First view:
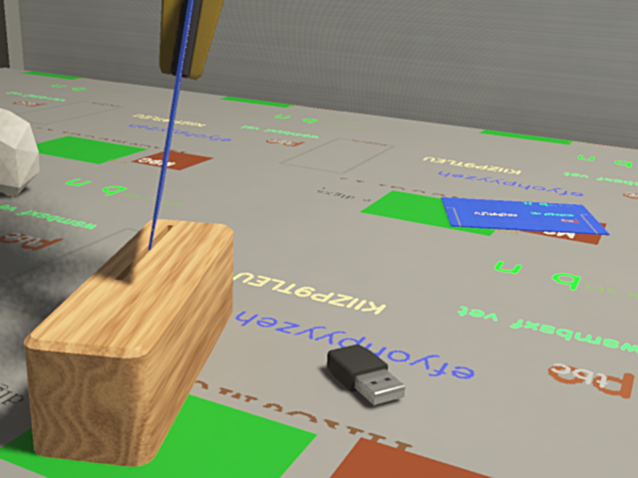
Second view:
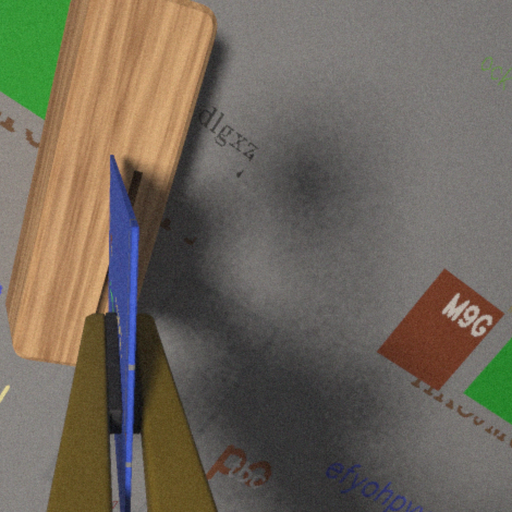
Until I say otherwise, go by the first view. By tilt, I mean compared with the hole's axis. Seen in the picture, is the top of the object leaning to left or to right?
right
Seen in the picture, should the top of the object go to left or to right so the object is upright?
left
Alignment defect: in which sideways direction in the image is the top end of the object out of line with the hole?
Right
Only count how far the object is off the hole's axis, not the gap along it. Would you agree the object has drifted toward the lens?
Yes
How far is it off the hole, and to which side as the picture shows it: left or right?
3.3 mm to the right
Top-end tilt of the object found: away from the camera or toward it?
The top end is tilted 4° toward the camera.
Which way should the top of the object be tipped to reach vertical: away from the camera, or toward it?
away
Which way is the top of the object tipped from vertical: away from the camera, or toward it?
toward
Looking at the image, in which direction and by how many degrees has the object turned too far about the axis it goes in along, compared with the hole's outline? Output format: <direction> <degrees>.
counterclockwise 14
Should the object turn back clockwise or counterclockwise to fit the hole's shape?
clockwise
